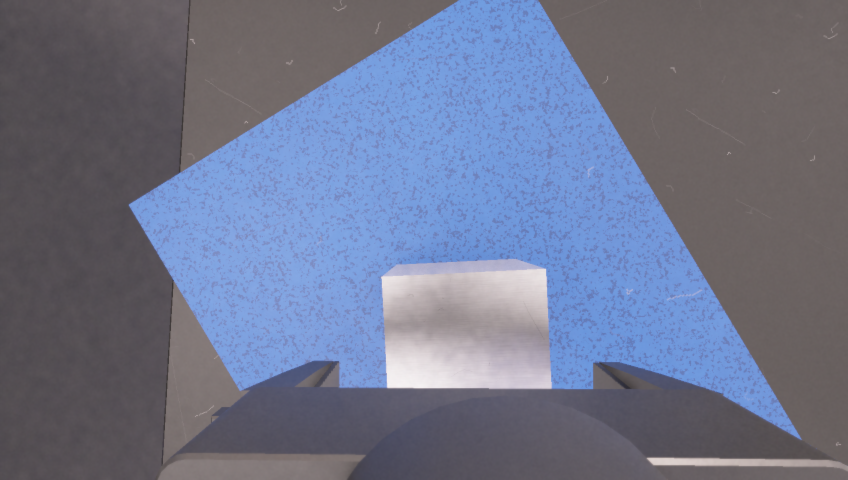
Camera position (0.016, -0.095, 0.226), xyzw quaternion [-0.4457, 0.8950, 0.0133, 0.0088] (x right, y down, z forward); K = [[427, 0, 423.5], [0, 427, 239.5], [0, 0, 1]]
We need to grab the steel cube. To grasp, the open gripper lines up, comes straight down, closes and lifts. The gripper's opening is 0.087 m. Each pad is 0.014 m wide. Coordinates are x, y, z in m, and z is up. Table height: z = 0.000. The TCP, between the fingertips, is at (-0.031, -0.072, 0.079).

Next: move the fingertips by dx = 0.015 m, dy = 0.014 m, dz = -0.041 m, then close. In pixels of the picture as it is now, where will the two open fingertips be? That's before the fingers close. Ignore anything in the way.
(315, 339) and (512, 340)

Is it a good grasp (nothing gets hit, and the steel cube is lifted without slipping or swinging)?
No.
